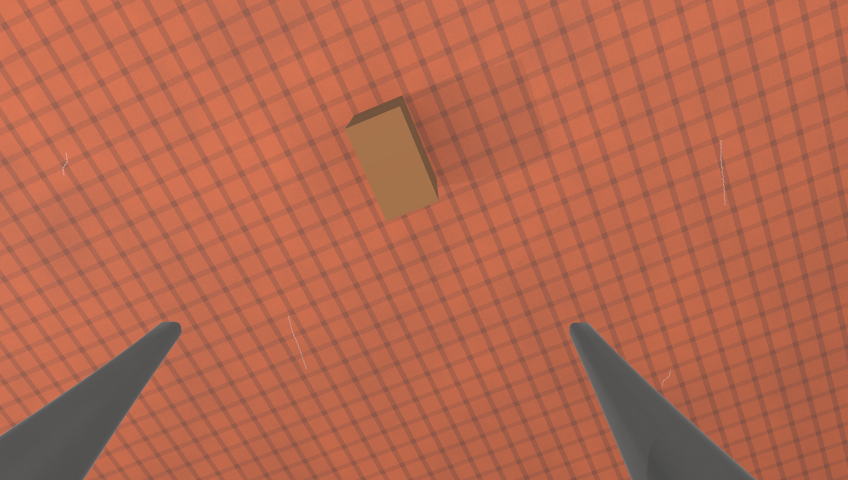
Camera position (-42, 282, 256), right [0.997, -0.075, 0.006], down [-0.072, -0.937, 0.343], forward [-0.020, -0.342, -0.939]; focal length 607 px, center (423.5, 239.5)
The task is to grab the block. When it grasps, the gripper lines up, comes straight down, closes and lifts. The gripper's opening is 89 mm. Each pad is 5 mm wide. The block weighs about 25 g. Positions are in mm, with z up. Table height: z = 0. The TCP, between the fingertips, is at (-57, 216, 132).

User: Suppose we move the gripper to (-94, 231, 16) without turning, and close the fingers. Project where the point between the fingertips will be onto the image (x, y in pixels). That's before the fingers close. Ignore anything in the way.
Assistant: (301, 163)

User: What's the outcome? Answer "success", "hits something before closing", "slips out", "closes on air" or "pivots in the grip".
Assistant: hits something before closing

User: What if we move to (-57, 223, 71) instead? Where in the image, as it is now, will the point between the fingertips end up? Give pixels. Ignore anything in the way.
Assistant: (386, 218)

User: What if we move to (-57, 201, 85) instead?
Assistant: (391, 300)

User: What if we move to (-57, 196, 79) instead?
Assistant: (393, 305)

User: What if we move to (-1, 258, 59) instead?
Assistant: (554, 88)
